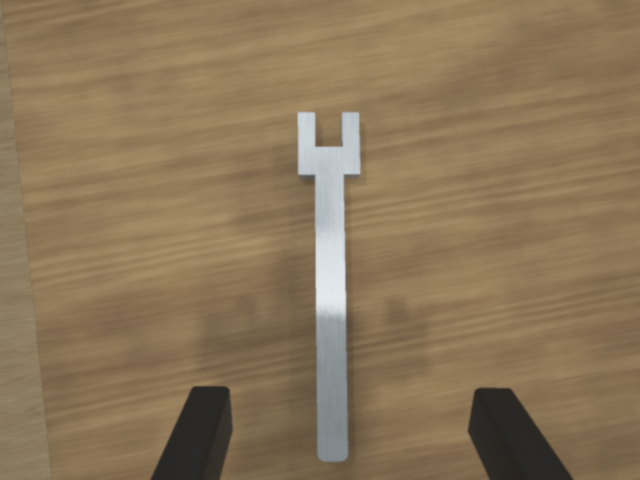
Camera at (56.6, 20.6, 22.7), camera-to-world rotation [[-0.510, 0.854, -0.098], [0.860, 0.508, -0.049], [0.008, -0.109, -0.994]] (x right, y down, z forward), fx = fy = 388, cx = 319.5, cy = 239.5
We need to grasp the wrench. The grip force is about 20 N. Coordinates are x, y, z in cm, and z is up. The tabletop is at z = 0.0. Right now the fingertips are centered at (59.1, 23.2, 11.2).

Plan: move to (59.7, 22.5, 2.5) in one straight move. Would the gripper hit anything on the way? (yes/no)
no

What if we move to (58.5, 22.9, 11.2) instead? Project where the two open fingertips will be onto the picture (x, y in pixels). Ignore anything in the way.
(234, 380) and (468, 382)

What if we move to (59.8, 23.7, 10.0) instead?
(241, 419) and (454, 421)

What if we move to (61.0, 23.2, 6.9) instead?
(231, 412) and (403, 413)

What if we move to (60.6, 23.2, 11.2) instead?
(206, 450) and (444, 451)

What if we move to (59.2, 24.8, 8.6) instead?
(286, 405) and (476, 406)

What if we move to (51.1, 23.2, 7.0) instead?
(359, 197) and (520, 199)

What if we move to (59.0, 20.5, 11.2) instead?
(154, 350) and (386, 352)
